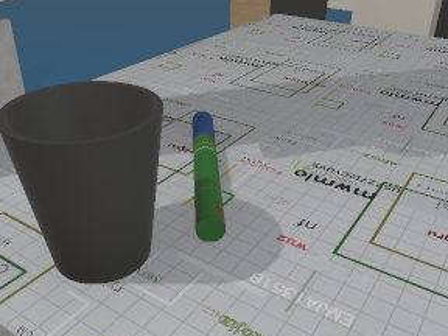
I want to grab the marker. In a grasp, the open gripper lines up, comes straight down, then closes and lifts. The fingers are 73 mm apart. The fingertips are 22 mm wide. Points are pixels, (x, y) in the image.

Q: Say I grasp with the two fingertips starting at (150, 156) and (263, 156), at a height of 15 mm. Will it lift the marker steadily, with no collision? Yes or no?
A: No
